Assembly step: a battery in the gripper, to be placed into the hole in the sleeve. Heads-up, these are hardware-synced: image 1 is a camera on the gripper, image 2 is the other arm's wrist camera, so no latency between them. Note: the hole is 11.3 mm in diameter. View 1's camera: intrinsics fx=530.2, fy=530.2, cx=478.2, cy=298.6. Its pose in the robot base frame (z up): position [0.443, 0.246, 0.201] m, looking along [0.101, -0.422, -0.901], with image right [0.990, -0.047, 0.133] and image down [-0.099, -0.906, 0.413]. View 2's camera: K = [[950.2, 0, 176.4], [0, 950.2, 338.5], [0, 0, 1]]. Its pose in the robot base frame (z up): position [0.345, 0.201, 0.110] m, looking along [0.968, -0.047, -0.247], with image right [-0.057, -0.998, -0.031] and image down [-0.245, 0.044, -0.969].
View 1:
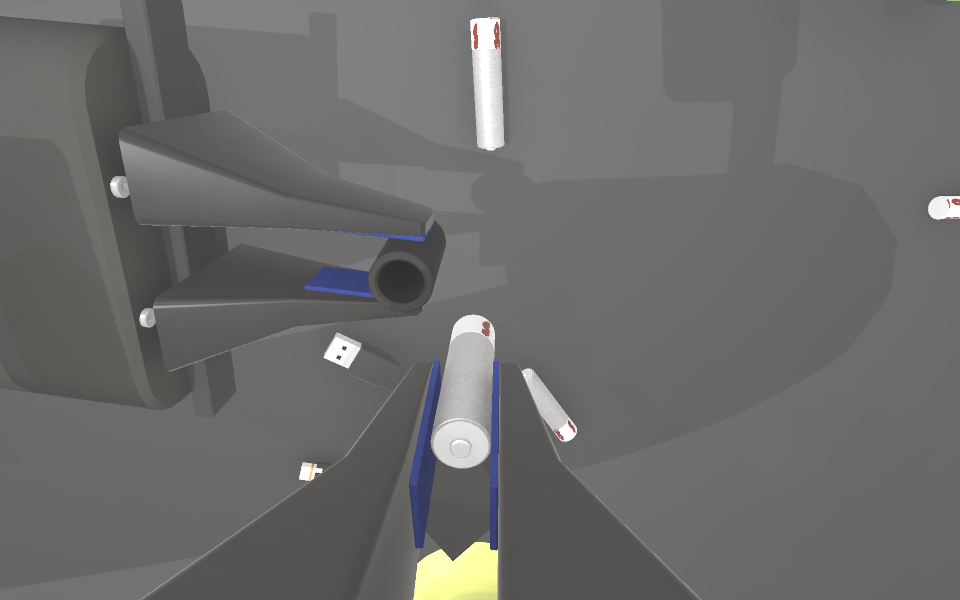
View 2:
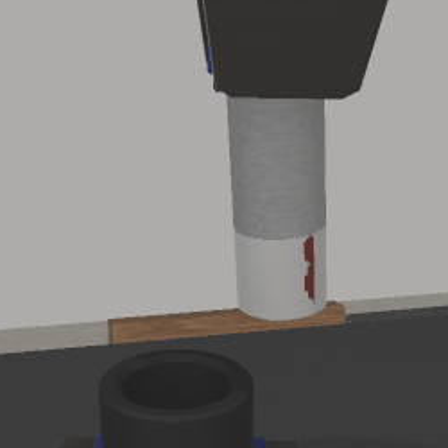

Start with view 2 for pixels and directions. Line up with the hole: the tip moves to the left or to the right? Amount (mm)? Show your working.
Tip at (282, 305), hole at (175, 380)
Gap along the axis ≈ 0.7 mm
Pushed straight in, it lands at (281, 310)
Its miss has a component of 105.5 px to the right
Scale that way ≈ 9.08 px/mm
Offset = 105.5 / 9.08 = 11.6 mm
Answer: 11.6 mm left
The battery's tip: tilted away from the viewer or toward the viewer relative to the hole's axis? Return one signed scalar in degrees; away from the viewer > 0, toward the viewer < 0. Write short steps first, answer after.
Tip at (282, 305)
20 mm back along its center line: (276, 136)
If it were straight, that would be at (286, 136)
The difference has a component of 0.2 px toward the viewer
At about 2.02 px/mm, that's 0.2 / 2.02 = 0.1 mm
Its tail end leans asin(0.1 / 20) = 0° that way
Answer: 0
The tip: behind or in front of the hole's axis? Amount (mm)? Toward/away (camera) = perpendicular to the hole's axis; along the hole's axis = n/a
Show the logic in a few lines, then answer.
View 2: tip at (282, 305), hole at (175, 380)
View 1: tip at (473, 333), hole at (400, 283)
Let g be the gap along the axis, d the offset away from view 2's camera, and s the offset to the right in view 2
s ≈ 11.6 mm
In view 2 it looks 8.6 mm out along the axis: 0.89 g + 0.45 d - 0.03 s = 8.6
In view 1 it looks 21.3 mm across the axis (right is positive): 0.93 d + 0.36 s = 21.3
Solving: g = 0.7 mm, d = 18.4 mm
Answer: 18.4 mm behind
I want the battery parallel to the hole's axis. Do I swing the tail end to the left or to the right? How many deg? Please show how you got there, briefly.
Tip at (282, 305)
20 mm back along its center line: (276, 136)
If it were straight, that would be at (286, 136)
The difference has a component of 9.5 px to the left
At about 9.15 px/mm, that's 9.5 / 9.15 = 1.0 mm
Its tail end leans asin(1.0 / 20) = 3° that way, so its tip points to the right
Answer: 3 degrees right
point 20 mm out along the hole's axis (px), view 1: (383, 321)
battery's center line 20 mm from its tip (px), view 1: (469, 374)
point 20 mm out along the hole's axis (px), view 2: (170, 188)
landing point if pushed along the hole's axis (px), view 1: (473, 332)
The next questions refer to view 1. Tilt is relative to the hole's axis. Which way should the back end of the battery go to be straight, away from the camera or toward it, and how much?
Away from the camera, 3 degrees.
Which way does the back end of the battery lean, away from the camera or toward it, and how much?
Toward the camera, 3 degrees.
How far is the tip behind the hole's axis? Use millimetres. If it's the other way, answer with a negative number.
+8.0
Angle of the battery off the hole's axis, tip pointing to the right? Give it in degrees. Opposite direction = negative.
+1
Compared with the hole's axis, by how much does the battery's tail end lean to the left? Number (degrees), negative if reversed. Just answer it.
+1
